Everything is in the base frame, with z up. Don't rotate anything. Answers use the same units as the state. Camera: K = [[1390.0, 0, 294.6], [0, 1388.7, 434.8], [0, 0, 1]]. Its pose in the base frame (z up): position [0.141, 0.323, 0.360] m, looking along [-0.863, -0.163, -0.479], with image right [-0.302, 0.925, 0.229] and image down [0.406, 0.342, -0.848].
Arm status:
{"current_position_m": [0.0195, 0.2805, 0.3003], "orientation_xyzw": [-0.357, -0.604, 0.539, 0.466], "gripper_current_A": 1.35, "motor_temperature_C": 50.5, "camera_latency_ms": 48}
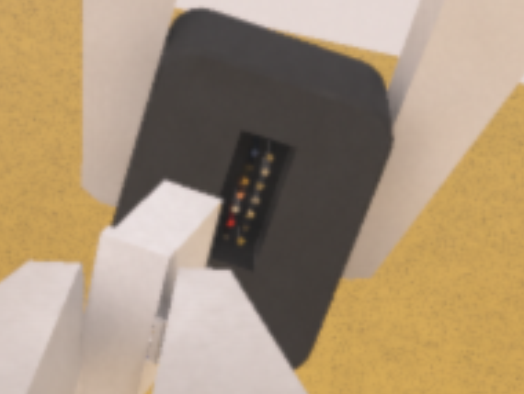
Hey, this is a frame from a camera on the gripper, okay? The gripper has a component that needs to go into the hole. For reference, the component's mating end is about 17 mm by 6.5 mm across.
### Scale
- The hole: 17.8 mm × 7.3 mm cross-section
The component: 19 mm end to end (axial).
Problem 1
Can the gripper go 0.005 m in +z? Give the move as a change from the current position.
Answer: [0.0000, 0.0000, 0.0050]
